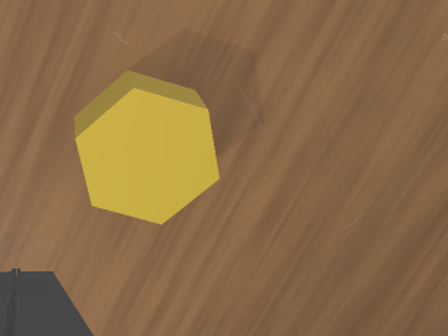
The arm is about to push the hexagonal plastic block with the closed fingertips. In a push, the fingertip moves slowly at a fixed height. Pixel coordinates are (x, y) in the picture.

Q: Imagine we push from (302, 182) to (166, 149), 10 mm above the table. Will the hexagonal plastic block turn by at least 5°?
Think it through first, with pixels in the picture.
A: In the picture, it goes mostly left.
The center of mass is at (144, 146).
The push's line passes through the center of mass.
Pushing left, through the center of mass, slides it with almost no turn.
Answer: No
